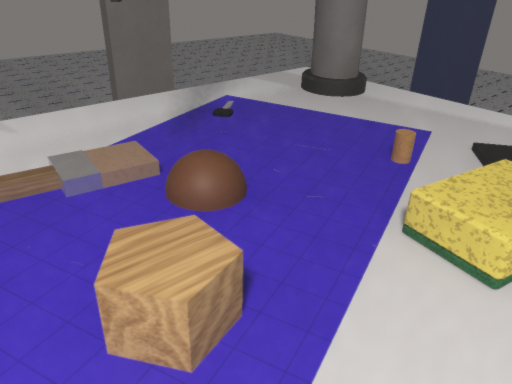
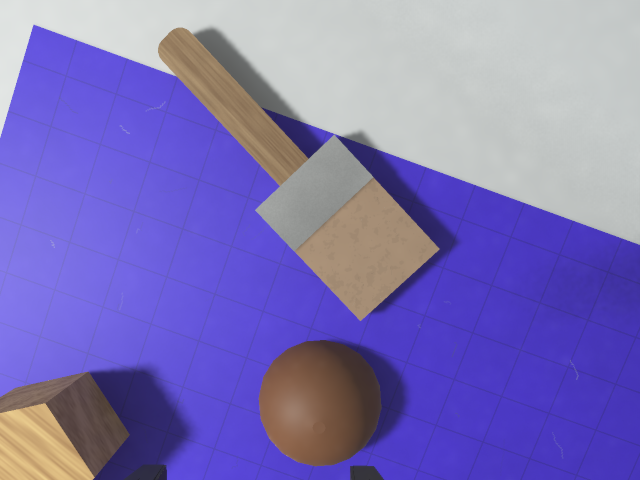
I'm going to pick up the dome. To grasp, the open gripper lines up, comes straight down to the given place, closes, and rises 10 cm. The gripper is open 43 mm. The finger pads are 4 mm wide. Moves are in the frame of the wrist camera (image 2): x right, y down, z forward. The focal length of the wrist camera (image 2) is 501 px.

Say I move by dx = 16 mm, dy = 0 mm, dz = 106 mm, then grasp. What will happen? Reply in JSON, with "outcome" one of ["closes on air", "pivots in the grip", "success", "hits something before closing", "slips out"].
{"outcome": "closes on air"}
